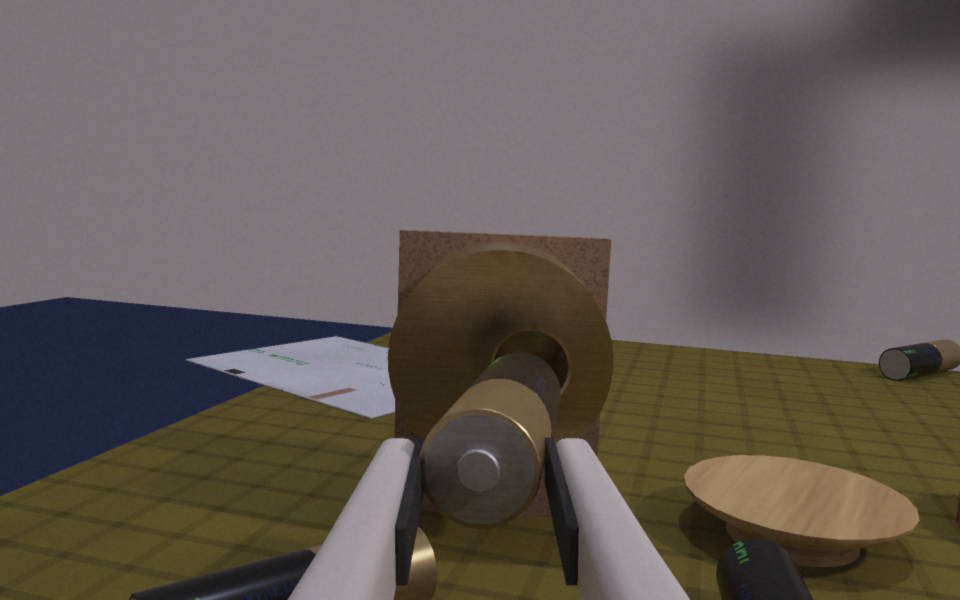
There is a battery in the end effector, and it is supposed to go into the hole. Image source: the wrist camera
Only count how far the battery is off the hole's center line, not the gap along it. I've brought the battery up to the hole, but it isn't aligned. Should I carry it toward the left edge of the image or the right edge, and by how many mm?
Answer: The right edge, 3.6 mm
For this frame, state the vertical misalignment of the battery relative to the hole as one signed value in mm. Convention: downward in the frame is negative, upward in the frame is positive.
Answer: -1.3 mm
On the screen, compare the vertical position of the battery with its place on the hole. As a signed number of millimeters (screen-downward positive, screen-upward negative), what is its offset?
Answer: +1.3 mm
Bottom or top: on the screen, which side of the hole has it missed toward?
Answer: bottom
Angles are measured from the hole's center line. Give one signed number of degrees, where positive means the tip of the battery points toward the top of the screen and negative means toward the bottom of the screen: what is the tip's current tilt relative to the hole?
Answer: -4
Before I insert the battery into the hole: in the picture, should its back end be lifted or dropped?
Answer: Dropped
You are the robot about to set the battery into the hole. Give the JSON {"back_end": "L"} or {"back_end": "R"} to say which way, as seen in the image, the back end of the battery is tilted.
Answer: {"back_end": "L"}
